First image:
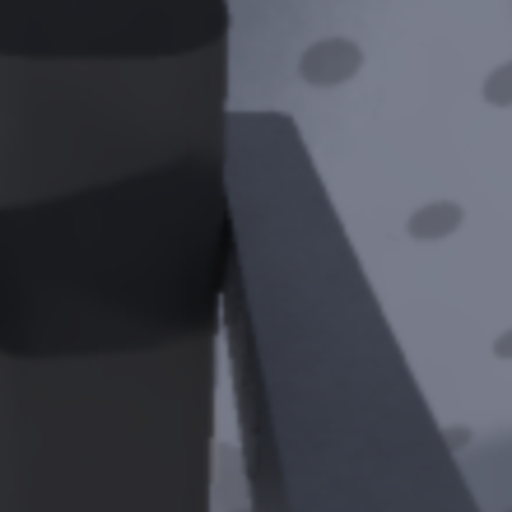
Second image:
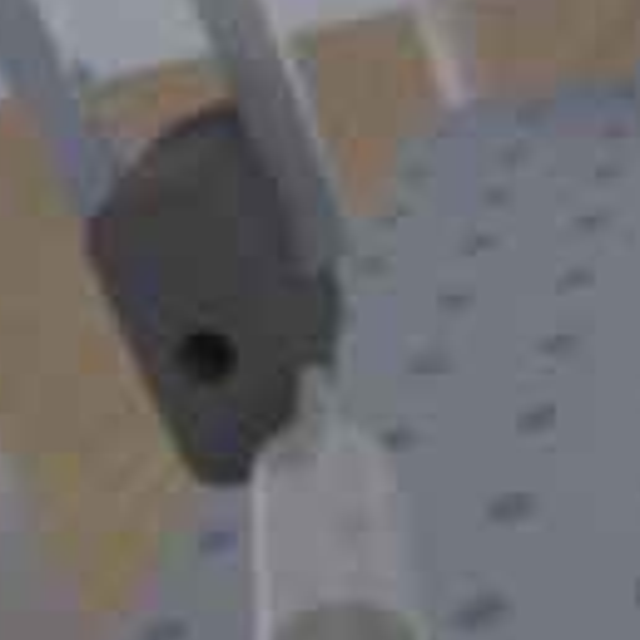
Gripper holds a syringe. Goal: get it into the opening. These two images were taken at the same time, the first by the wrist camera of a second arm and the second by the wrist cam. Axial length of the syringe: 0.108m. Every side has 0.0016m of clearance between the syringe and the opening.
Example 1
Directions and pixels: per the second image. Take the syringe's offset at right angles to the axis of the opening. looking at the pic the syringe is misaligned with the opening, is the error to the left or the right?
to the right
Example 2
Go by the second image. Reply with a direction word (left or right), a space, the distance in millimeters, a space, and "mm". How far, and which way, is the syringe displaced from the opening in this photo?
right 11.9 mm
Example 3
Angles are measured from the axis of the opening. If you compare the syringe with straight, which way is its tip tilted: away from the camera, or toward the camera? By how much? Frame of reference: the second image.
Toward the camera, 8 degrees
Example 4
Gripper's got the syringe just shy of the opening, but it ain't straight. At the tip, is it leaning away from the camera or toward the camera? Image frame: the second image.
Toward
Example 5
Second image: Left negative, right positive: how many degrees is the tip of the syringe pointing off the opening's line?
-8°
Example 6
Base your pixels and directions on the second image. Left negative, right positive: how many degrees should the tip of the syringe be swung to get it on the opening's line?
8°
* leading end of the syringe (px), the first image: (201, 384)
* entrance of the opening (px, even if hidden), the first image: (86, 426)
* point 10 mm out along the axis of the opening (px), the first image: (88, 495)
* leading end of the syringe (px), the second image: (312, 377)
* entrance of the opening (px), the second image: (205, 358)
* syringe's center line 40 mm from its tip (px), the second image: (335, 595)
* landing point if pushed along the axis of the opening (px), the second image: (312, 375)
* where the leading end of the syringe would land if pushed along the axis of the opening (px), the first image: (201, 381)
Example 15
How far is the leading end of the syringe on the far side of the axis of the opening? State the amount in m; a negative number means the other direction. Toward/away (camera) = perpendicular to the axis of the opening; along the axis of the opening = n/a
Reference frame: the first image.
0.0065
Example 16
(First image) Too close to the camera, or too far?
Too far.
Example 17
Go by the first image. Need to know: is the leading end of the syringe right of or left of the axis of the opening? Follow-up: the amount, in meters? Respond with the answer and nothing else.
right, 0.0101 m
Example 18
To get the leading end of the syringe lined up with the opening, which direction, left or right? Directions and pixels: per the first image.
left
